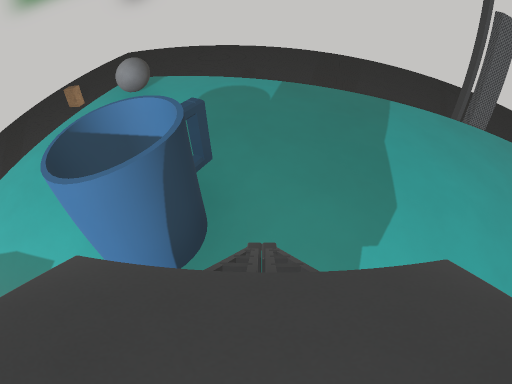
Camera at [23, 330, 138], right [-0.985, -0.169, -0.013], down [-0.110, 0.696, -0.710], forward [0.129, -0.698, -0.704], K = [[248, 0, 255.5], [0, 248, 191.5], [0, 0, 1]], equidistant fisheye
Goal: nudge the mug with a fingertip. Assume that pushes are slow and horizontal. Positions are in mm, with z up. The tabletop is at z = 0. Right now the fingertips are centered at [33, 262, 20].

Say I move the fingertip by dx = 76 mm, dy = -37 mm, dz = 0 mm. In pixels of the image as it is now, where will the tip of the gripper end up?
[162, 195]

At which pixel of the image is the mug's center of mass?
[142, 189]

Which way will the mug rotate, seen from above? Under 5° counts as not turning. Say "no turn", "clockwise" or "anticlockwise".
anticlockwise

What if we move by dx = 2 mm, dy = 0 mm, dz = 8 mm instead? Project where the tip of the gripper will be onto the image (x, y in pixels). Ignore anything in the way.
[257, 250]

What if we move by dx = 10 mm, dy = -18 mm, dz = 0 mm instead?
[249, 230]

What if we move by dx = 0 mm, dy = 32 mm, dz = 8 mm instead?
[251, 307]

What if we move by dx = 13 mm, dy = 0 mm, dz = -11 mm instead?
[239, 265]
